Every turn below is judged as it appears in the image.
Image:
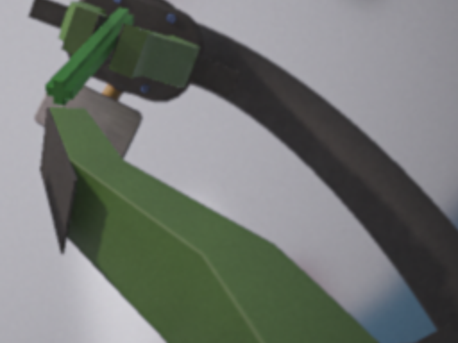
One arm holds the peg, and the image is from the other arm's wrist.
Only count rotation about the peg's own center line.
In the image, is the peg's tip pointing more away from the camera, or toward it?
Toward
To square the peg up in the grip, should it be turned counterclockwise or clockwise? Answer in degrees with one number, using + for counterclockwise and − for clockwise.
-14
